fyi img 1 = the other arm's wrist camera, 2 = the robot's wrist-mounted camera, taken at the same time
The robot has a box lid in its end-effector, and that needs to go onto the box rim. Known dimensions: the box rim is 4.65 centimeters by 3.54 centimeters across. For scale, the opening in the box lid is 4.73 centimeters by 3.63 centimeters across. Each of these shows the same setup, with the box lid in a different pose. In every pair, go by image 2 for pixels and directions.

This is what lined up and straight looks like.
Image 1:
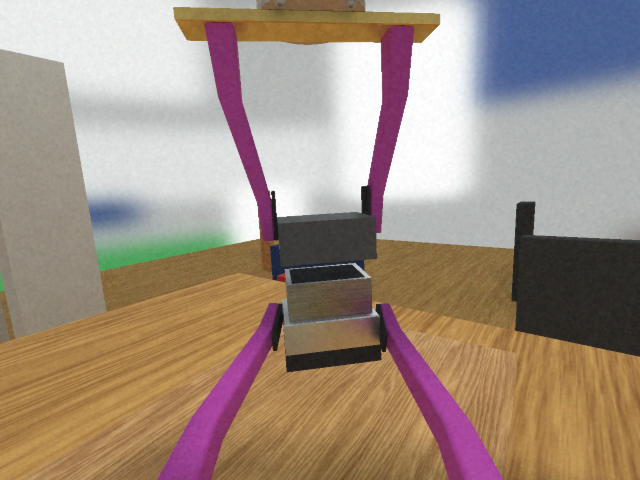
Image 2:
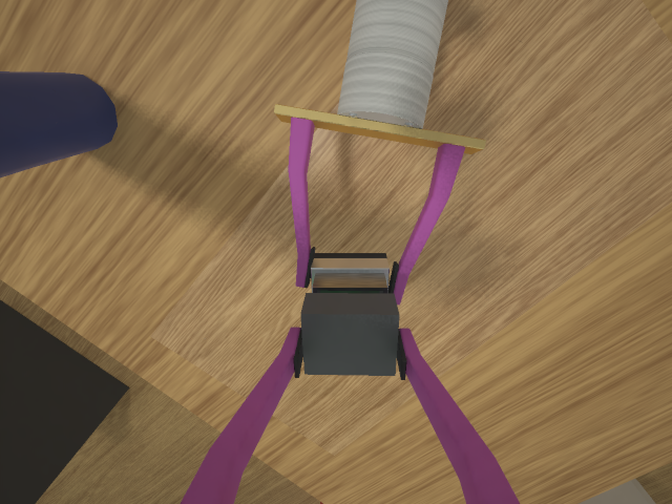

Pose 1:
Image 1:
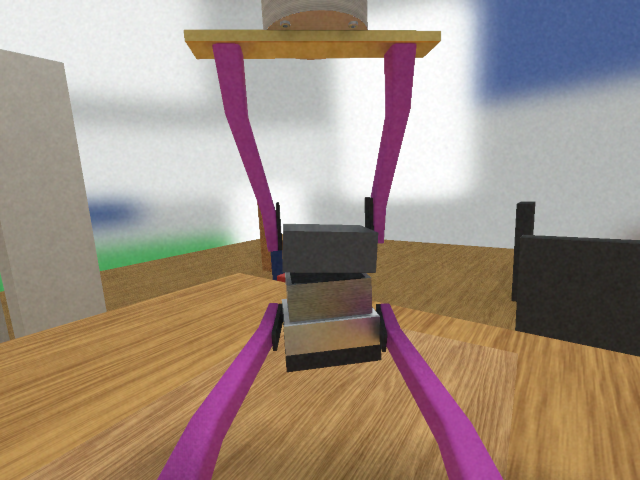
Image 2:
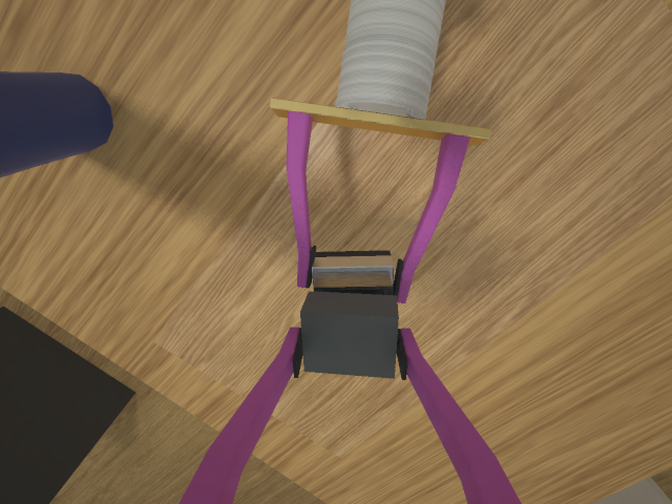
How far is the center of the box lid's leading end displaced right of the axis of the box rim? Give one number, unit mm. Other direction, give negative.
-1.1
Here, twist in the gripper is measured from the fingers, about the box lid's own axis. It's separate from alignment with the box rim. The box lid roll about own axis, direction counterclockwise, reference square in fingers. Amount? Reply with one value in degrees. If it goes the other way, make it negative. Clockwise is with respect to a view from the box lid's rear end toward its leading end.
0.0
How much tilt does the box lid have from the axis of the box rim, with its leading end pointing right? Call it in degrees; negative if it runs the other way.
4.9
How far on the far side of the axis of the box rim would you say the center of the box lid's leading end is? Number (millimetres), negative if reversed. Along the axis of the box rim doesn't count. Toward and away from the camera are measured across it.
4.3
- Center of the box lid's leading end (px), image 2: [351, 322]
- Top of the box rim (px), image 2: [353, 312]
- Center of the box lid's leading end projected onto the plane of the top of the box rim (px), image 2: [351, 318]
